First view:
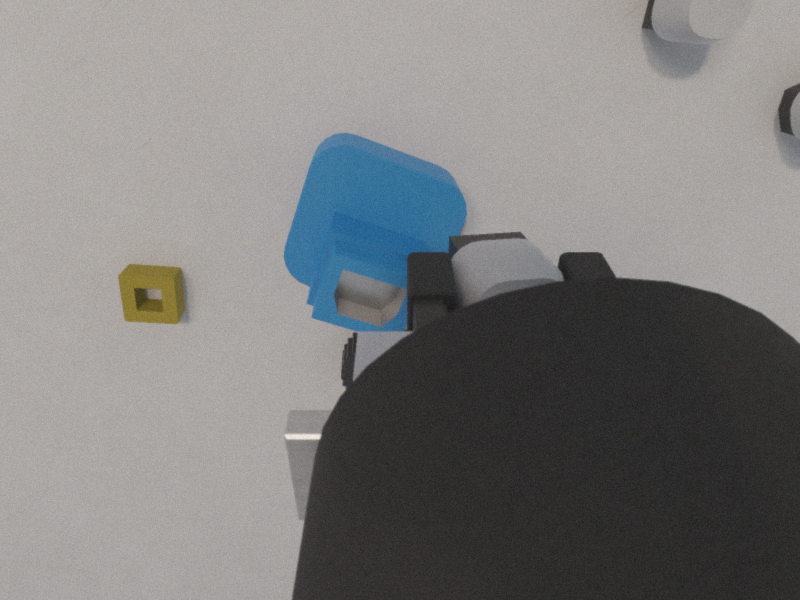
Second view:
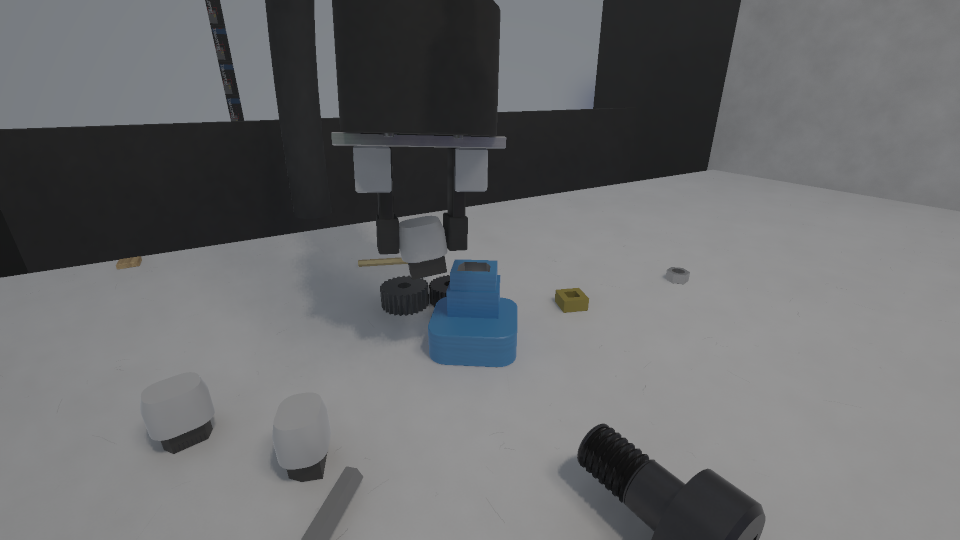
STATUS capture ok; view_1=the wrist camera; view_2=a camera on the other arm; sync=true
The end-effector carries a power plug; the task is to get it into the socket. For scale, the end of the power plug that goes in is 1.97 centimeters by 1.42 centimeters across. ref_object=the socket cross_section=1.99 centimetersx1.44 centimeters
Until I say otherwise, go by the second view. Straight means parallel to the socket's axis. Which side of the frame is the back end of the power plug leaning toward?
Left

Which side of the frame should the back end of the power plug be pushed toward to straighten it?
Right

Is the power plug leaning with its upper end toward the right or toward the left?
Its upper end is leaning toward the left.

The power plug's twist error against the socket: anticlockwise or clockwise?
The twist error is anticlockwise.

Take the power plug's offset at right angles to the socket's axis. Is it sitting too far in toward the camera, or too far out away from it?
Too far in toward the camera

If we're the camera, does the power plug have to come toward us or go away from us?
away from us

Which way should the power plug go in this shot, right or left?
It should go right.
